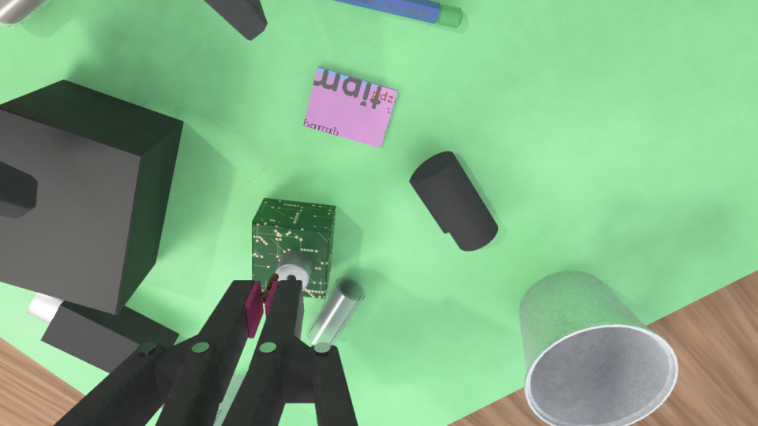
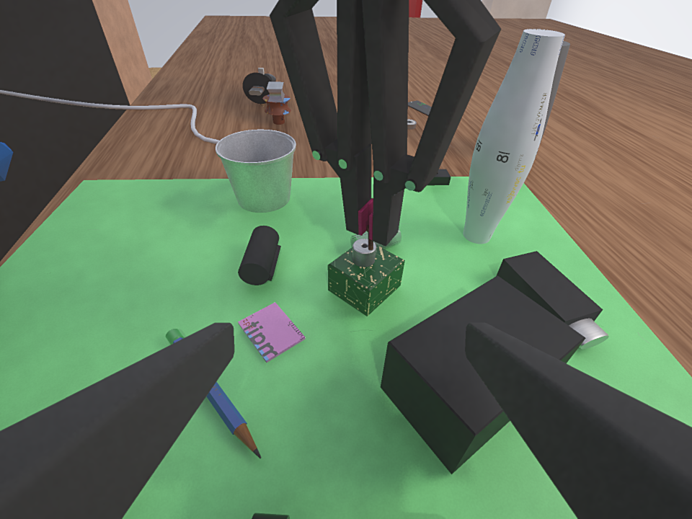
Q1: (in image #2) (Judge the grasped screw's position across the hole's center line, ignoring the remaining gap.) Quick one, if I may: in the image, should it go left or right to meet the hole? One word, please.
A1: left

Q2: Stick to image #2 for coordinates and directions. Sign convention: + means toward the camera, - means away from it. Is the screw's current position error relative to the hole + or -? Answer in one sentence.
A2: The error is +.
